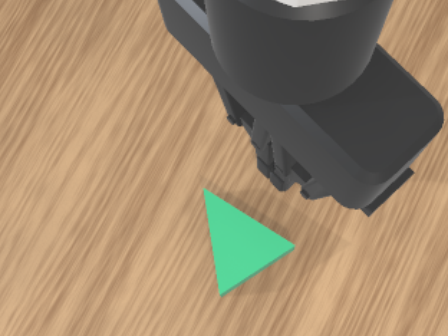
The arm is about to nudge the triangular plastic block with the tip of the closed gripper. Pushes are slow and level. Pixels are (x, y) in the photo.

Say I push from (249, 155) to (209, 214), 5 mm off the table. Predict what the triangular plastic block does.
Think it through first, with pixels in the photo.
In the photo, it goes mostly down.
The center of mass is at (239, 244).
The push's line passes left of the center of mass.
Pushing down, left of the center of mass, turns it counterclockwise.
Answer: It slides, and turns counterclockwise by about 30° (seen from above).
